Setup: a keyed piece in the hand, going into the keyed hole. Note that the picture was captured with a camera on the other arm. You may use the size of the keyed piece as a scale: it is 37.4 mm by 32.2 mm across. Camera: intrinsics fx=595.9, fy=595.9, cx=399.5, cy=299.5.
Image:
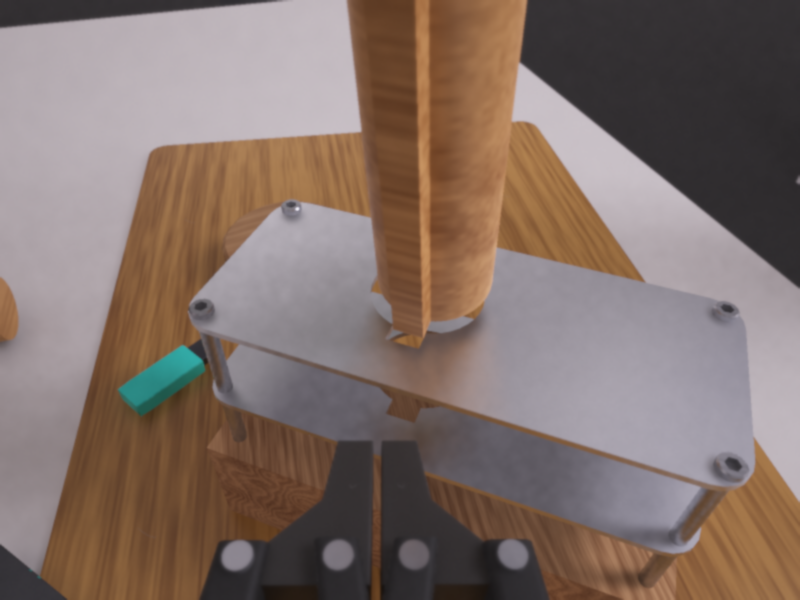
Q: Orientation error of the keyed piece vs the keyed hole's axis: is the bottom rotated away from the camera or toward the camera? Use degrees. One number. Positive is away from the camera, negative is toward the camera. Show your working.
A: If it were straight, the keyed piece would be seen about 49° from end-on
It's seen about 40° from end-on
Its top leans 49 - 40 = 9° toward the camera, so its bottom points away from the camera
Answer: 9
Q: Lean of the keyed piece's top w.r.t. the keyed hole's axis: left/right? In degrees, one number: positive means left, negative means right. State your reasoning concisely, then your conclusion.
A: Bottom at [434, 275]
50 mm back along its center line: [435, 125]
If it were straight, that would be at [447, 107]
The difference has a component of 10.4 px left
At about 4.55 px/mm, that's 10.4 / 4.55 = 2.3 mm
Its top leans asin(2.3 / 50) = 3° that way, so its bottom points right
Answer: 3
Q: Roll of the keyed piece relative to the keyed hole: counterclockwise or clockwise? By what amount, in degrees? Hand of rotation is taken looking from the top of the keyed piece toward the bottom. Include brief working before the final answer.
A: Across its bottom, its midline runs from [382, 261] to [489, 290]
Matched to the keyed hole, that would run from [382, 262] to [489, 289]
So it's rolled about 1° clockwise
Answer: Clockwise, 1 degree
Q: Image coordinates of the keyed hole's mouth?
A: [427, 291]
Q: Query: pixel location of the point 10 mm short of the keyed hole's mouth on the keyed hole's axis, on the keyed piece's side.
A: [429, 265]
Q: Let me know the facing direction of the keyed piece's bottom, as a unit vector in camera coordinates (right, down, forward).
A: [0.04, 0.62, 0.79]
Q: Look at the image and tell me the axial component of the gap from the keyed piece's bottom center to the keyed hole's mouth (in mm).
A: 6.9 mm
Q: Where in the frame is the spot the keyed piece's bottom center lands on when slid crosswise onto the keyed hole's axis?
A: [429, 274]
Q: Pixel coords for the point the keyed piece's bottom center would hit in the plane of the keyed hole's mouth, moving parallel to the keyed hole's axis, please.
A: [433, 293]
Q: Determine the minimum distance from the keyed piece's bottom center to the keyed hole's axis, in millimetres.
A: 1.7 mm
